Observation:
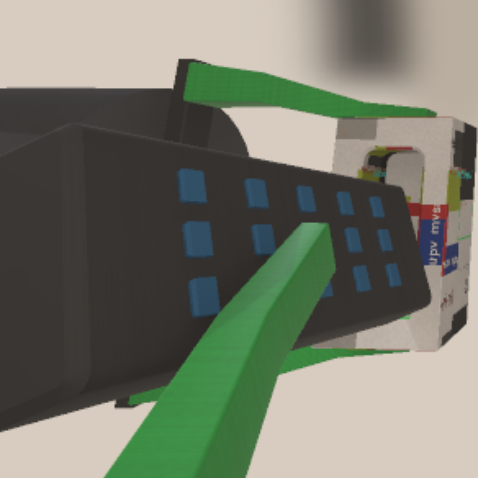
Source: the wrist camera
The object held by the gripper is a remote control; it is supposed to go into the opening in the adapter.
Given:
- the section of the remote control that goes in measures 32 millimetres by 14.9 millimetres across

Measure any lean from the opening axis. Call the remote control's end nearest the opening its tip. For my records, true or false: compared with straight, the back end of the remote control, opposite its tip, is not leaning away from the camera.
False
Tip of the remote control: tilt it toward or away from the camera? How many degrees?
Away, 6°
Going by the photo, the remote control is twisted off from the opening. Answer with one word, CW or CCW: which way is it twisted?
CCW
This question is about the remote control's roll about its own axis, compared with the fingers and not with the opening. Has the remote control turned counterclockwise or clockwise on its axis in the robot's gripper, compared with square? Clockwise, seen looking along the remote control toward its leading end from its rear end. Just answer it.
Counterclockwise
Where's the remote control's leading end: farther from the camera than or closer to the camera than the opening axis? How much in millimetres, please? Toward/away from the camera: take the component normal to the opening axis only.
2.9 mm closer
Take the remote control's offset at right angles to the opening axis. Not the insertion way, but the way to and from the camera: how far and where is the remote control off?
2.9 mm too close to the camera
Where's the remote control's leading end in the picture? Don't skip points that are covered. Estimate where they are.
x=394, y=252
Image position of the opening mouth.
x=387, y=212
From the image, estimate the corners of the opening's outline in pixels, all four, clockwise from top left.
x=363, y=149, x=422, y=149, x=412, y=278, x=350, y=277
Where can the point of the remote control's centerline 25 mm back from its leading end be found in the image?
x=332, y=254
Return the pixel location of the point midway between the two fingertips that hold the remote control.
x=244, y=246
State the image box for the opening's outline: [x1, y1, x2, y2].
[350, 149, 422, 278]
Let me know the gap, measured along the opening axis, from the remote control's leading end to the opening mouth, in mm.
5.0
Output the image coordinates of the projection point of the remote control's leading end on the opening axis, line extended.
x=379, y=212
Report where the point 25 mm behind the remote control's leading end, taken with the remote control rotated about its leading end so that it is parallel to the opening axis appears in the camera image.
x=345, y=266
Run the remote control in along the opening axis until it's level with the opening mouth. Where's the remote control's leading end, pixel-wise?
x=401, y=250
